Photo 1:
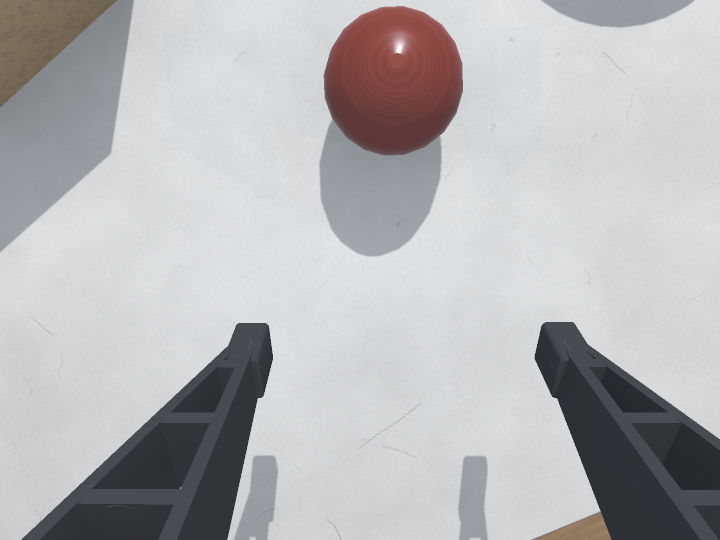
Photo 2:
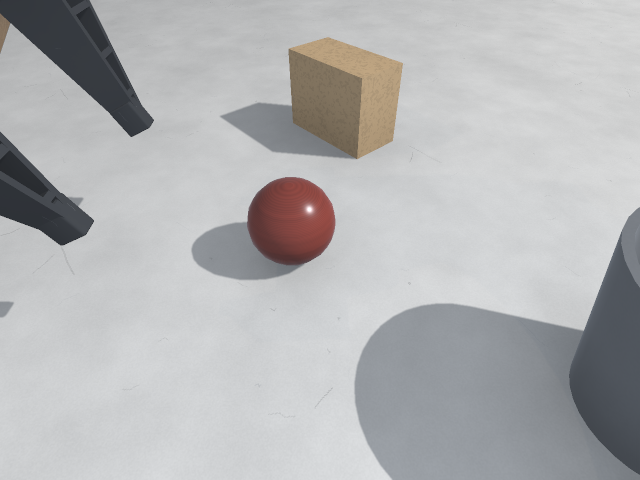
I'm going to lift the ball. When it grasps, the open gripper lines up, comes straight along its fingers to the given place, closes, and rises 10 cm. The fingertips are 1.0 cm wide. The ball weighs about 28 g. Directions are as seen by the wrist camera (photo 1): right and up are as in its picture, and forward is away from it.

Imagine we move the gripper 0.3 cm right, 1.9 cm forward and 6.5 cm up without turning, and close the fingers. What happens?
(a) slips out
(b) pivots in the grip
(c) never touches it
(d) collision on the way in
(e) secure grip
a

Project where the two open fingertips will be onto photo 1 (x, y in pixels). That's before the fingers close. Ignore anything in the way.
(291, 124) and (523, 122)
